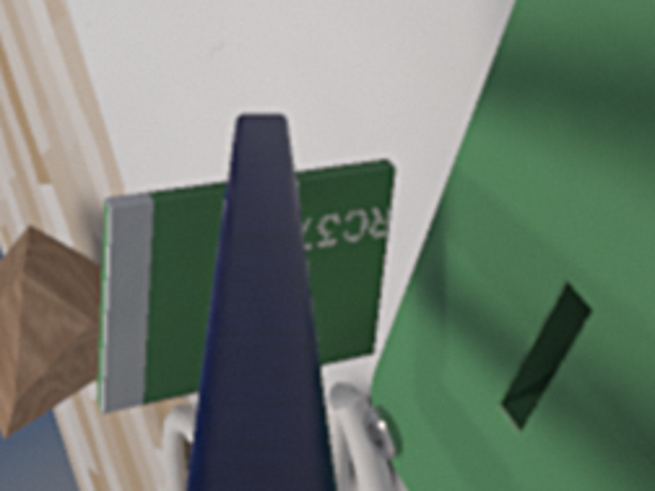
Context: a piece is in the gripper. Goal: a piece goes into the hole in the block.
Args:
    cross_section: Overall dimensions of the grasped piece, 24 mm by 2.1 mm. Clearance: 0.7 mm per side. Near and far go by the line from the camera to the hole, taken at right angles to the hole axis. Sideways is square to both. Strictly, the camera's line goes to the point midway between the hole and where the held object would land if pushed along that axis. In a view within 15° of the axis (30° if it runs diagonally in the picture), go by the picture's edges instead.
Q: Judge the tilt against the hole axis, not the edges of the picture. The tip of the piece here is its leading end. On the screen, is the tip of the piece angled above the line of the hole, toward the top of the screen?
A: No
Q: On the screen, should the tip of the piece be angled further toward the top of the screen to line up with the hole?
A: Yes
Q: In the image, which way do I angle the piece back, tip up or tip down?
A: Tip up
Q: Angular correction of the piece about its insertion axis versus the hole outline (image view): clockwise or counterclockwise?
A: clockwise
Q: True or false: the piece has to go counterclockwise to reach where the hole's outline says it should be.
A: False.
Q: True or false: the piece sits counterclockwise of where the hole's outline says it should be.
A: True.
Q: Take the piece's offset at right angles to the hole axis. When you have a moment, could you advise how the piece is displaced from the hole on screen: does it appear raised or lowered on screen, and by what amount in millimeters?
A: Raised, 17 mm
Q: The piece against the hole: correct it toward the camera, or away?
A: toward the camera
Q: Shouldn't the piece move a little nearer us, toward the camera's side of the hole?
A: Yes
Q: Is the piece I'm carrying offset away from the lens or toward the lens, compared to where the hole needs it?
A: It's offset away from the lens.
